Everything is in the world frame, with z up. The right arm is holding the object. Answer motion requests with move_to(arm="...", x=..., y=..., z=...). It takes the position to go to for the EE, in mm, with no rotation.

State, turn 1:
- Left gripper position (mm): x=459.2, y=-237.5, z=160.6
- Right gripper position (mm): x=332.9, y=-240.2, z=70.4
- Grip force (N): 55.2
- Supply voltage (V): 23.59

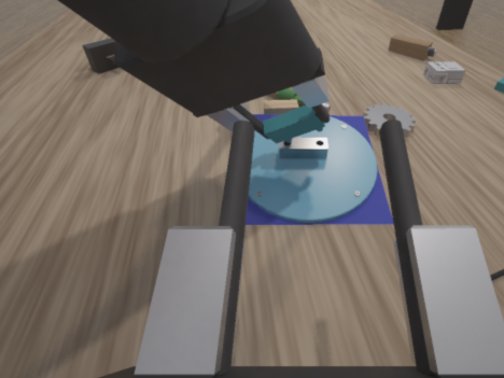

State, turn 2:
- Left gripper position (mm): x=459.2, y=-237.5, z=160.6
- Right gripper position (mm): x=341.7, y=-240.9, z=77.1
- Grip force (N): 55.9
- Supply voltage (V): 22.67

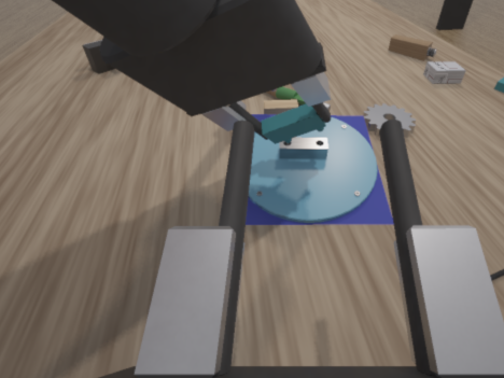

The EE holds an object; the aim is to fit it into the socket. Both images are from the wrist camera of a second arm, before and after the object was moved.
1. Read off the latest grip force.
55.9 N
